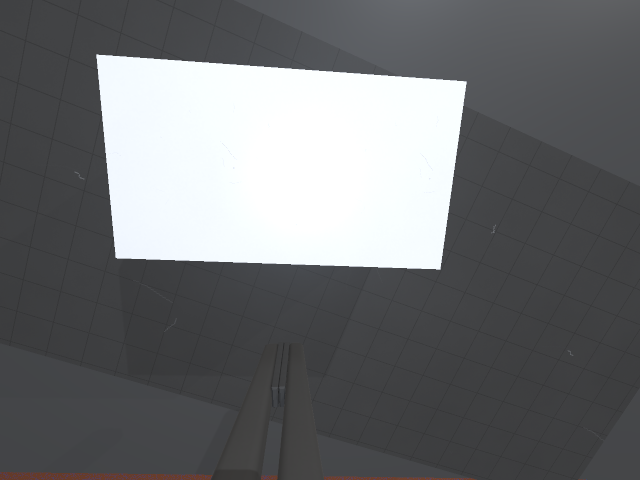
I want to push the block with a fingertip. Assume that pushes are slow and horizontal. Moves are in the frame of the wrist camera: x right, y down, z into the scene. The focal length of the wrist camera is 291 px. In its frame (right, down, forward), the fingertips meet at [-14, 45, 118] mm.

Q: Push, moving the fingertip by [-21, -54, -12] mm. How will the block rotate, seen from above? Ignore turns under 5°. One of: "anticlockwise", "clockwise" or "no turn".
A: clockwise

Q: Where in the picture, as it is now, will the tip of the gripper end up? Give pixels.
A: [222, 214]

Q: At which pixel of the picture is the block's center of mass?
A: [291, 174]

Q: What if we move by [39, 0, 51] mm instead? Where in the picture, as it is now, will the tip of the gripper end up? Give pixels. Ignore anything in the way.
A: [362, 316]

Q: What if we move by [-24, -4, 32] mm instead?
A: [246, 318]

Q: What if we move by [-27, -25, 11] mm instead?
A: [227, 283]
